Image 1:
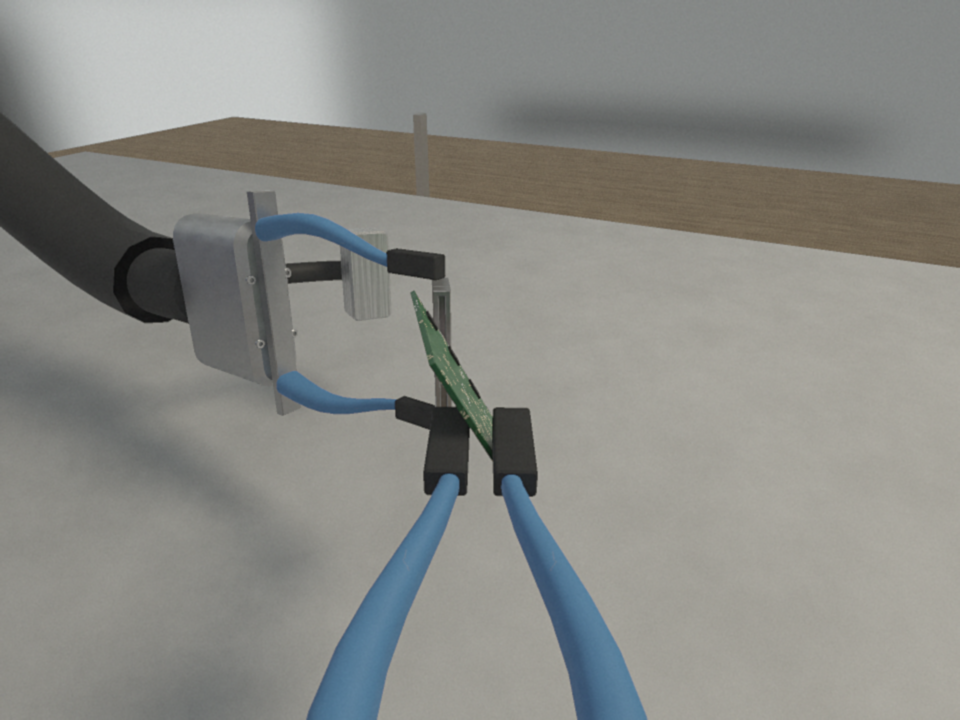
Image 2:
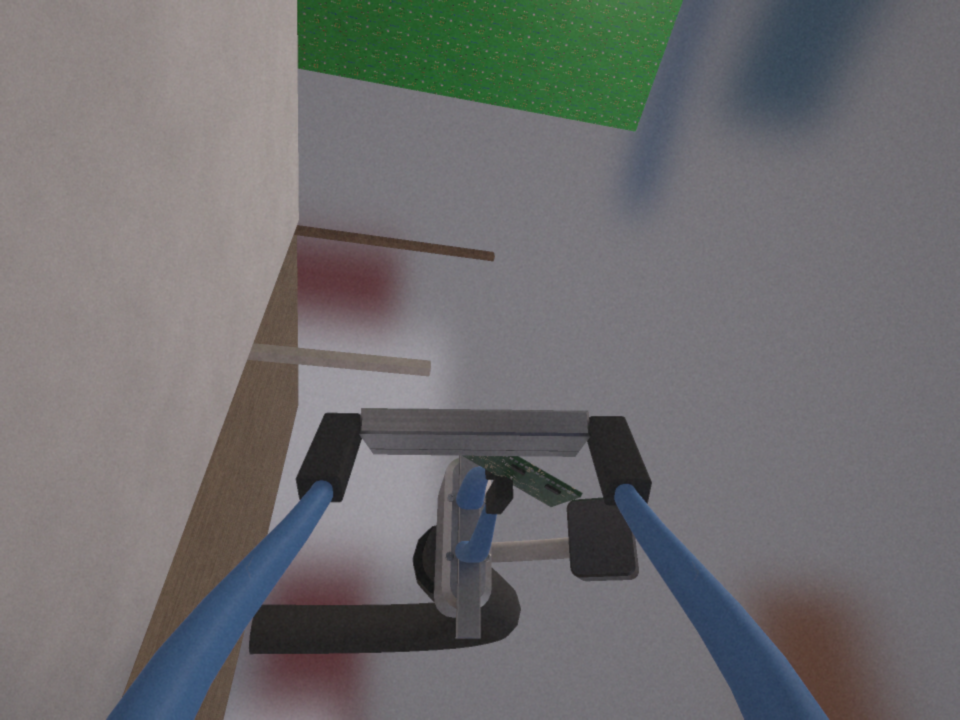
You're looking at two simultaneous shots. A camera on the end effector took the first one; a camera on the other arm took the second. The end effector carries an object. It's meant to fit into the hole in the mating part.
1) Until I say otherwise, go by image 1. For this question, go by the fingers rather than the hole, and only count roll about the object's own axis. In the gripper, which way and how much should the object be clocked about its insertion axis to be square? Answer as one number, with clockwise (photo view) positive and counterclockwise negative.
29°
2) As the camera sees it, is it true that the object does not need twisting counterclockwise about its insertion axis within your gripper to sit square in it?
Yes
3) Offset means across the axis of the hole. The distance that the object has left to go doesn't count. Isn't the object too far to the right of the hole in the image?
Yes
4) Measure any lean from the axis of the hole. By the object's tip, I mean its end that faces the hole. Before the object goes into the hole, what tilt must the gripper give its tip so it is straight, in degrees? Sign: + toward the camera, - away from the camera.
-2°
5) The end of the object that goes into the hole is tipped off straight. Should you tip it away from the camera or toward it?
away
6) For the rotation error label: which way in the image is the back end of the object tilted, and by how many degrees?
Right, 5°
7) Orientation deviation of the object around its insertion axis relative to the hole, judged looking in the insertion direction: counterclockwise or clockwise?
counterclockwise
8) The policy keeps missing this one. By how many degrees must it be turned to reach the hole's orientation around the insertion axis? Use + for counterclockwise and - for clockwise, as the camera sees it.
-29°
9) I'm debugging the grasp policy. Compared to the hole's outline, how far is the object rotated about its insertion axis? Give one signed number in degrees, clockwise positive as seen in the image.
-29°
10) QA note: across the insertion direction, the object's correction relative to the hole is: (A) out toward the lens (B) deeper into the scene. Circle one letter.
B
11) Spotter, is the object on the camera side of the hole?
Yes
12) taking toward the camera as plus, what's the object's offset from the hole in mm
+12 mm
